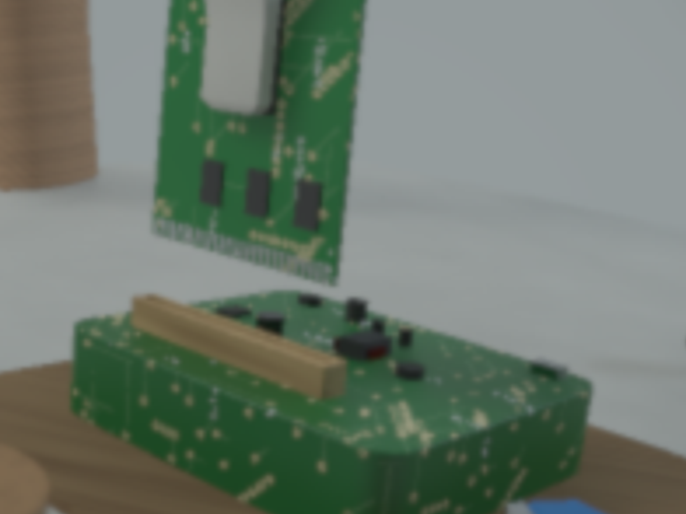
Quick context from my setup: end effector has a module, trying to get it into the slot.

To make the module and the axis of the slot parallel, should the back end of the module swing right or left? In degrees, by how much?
0°
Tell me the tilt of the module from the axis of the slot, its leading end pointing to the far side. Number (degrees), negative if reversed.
0
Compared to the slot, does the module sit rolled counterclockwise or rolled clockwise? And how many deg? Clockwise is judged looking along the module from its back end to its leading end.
0°
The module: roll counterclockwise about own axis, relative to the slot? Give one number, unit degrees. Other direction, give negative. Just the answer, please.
0
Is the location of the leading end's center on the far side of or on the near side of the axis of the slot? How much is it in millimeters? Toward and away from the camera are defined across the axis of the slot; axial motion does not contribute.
Hard to tell from this view: probably between 10 mm to the near side and 3 mm to the far side. A closer look or another angle would help.
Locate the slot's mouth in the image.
[231, 325]
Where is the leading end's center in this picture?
[237, 257]
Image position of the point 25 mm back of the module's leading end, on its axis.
[247, 140]
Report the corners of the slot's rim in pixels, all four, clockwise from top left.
[142, 296], [153, 295], [335, 359], [324, 362]
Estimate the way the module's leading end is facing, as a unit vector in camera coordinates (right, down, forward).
[-0.09, 0.96, 0.26]
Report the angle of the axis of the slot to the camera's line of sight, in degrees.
75°
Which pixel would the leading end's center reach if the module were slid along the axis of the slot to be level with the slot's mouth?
[231, 325]
